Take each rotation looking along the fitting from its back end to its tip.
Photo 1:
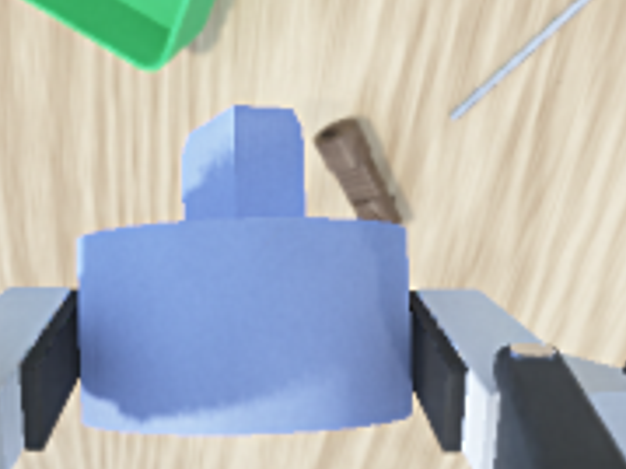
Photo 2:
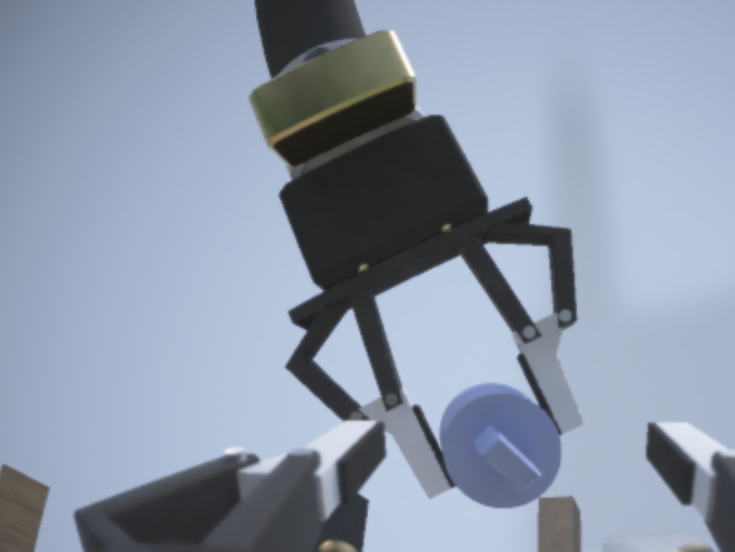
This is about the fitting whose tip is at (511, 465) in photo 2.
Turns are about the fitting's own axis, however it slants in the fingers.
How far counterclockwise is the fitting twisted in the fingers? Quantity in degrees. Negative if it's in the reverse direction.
-20
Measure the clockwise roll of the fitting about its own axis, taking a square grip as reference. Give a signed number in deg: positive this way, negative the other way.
20
